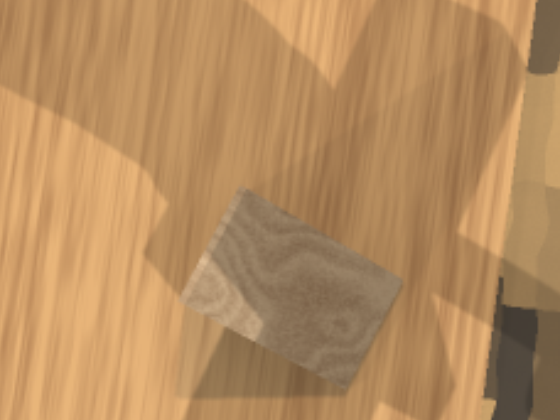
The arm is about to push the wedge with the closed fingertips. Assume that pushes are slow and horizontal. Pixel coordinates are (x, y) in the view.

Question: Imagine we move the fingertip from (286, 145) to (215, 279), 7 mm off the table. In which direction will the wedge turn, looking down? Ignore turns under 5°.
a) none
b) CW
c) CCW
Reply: c
